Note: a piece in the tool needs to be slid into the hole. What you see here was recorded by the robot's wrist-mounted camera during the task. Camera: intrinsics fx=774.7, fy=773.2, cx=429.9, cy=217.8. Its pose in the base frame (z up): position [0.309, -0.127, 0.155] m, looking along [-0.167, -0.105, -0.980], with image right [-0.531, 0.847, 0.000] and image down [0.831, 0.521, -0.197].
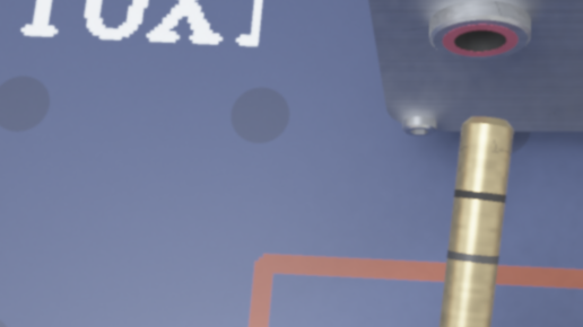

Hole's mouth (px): (480, 41)
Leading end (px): (488, 119)
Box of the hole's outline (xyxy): [453, 29, 506, 51]
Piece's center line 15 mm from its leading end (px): (474, 240)
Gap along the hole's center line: 11.1 mm
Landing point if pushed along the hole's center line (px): (487, 35)

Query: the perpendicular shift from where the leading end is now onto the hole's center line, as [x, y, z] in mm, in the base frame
[0.4, -0.7, -1.8]

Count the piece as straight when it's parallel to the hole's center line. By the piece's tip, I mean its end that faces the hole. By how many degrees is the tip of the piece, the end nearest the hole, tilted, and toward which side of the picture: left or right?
7° to the right

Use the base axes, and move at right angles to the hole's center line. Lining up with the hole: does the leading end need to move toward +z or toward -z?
-z

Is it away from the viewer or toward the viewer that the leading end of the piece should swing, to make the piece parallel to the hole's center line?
Away

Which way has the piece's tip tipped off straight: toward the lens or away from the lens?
Toward the lens, by 12°.

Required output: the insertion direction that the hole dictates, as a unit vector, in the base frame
[-0.85, -0.53, 0.00]

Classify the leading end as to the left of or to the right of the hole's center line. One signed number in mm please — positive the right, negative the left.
0.9

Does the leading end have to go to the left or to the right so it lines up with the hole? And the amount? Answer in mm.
0.9 mm left

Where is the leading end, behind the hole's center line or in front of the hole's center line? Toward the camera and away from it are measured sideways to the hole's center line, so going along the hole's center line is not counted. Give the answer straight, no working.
In front

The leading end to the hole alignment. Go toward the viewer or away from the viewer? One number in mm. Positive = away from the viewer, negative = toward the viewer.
1.7
